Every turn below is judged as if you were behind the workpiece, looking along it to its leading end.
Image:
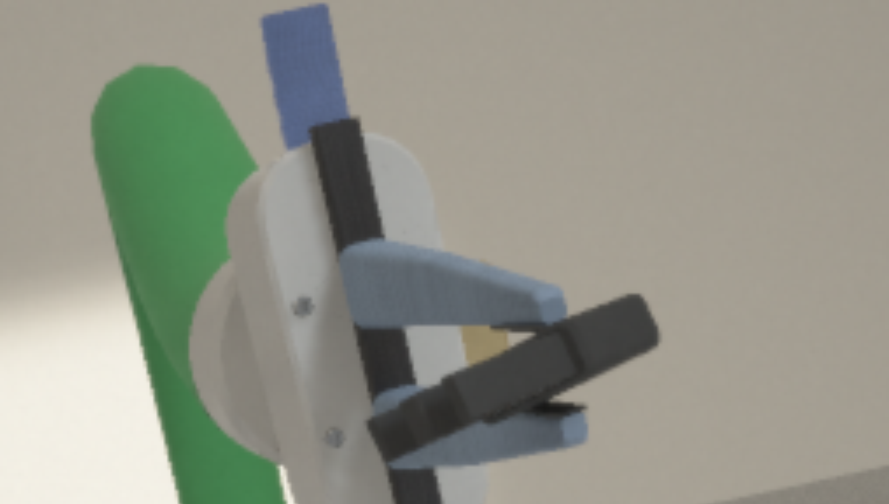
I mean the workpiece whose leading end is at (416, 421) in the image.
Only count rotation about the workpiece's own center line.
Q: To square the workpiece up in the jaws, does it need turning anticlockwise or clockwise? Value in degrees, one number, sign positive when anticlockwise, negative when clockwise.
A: 17
